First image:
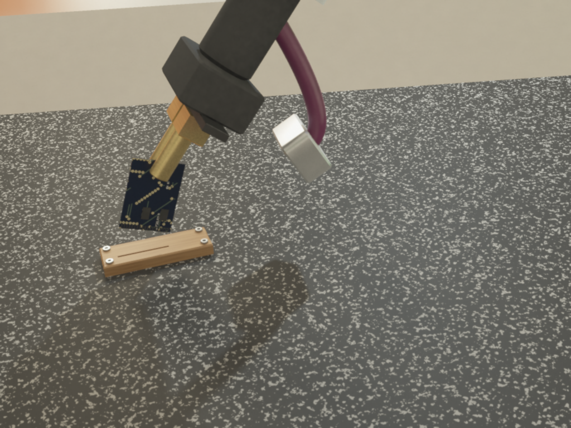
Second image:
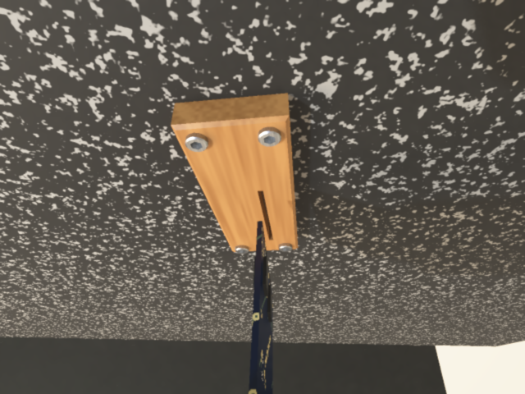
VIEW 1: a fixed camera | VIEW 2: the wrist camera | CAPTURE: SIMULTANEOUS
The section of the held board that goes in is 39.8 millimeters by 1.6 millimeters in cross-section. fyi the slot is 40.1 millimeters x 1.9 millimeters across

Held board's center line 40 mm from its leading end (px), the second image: (263, 384)
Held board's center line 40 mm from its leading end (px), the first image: (154, 183)
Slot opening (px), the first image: (143, 251)
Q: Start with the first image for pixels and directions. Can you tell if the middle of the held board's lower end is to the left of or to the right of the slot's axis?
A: Right
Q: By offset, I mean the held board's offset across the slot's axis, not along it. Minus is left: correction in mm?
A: -3.5 mm
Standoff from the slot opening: 18.6 mm
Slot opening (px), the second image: (266, 218)
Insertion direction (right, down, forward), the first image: [0.05, 0.87, 0.49]
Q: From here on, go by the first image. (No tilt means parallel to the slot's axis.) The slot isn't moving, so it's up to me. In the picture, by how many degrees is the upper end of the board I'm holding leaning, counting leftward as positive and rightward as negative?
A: -18.6°
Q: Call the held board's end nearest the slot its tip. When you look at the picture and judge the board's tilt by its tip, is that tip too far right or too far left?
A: The tip is too far left.
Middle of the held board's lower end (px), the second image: (265, 261)
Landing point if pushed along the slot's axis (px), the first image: (147, 250)
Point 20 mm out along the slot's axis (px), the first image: (139, 229)
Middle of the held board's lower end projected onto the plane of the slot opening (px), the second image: (265, 214)
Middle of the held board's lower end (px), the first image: (144, 229)
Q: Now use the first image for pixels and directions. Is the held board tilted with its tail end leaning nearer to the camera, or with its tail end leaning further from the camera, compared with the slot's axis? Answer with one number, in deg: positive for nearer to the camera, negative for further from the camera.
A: -1.0
